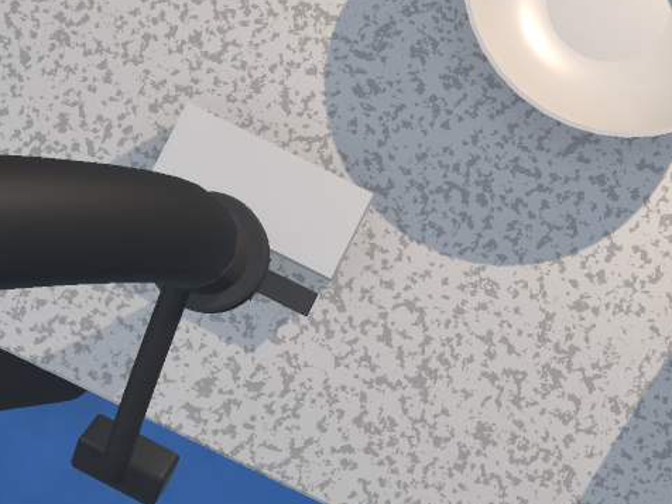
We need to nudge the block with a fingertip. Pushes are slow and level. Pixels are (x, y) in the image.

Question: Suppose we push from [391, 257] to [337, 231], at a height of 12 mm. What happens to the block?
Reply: It slides along with almost no turn.
